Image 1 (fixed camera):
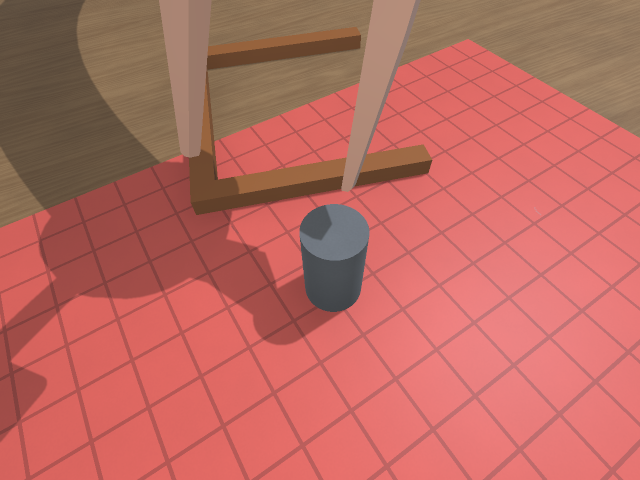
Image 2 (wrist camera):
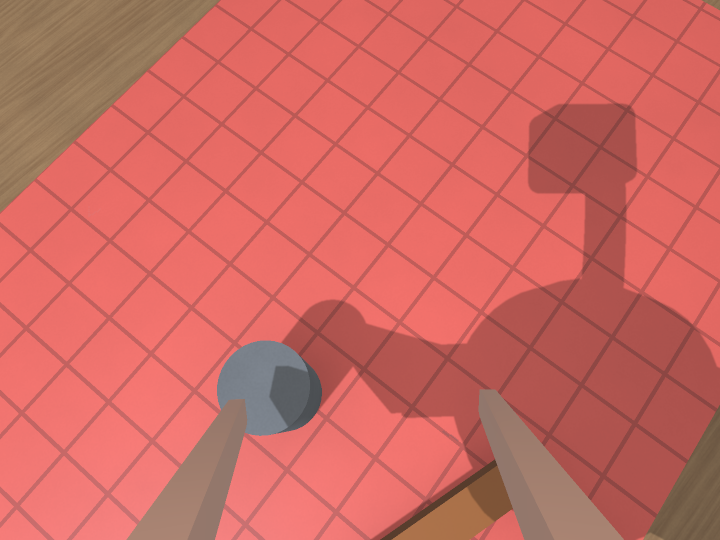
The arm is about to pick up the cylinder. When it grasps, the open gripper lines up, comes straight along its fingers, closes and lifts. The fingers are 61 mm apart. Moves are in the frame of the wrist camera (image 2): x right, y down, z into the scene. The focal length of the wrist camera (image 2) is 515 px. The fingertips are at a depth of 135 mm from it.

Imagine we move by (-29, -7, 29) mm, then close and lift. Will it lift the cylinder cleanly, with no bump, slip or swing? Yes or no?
Yes

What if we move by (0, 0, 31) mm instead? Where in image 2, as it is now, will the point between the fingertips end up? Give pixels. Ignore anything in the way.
(362, 379)

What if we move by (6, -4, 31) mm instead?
(379, 367)

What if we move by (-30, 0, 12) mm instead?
(257, 393)

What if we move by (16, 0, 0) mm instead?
(423, 404)

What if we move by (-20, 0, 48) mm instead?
(306, 369)
